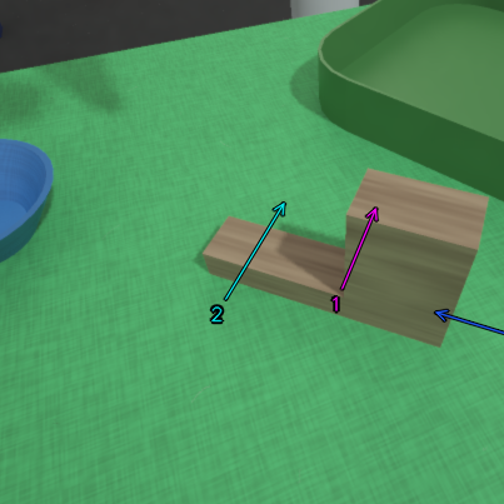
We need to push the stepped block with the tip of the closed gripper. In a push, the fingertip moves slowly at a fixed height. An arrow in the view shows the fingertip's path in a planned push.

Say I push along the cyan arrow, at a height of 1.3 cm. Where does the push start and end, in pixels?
From (225, 299) to (283, 203)

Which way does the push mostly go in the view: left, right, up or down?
up

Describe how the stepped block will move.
It slides, and turns clockwise by about 40° (seen from above).
